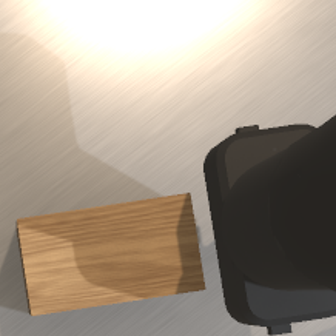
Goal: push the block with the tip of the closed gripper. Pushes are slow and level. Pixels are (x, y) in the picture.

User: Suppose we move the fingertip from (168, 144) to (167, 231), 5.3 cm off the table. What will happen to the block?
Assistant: It slides, and turns clockwise by about 25° (seen from above).
